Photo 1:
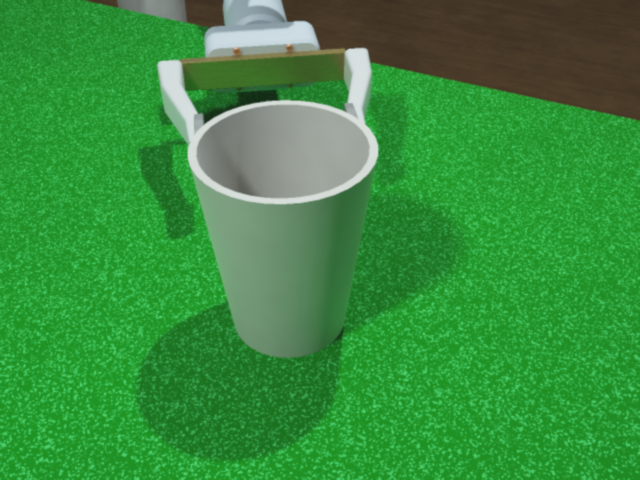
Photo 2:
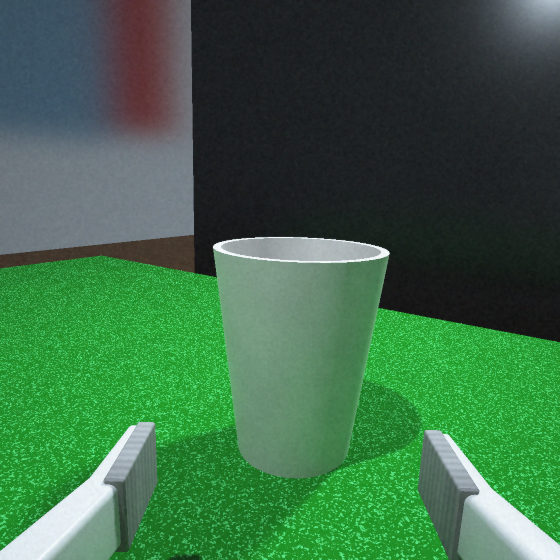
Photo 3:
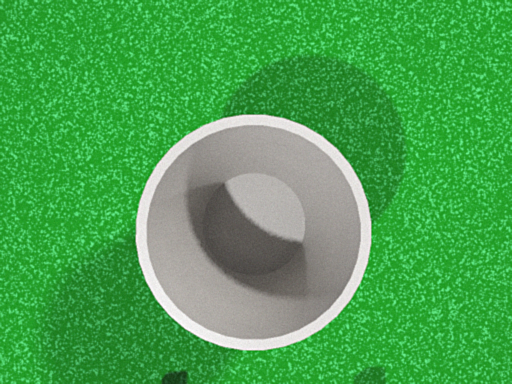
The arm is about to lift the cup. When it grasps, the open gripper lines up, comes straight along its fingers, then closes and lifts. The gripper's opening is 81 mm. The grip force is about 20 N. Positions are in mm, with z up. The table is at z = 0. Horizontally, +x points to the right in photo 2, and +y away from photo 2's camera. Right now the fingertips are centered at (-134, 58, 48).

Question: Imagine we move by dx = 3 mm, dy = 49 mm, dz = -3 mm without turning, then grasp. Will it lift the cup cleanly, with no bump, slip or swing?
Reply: No.
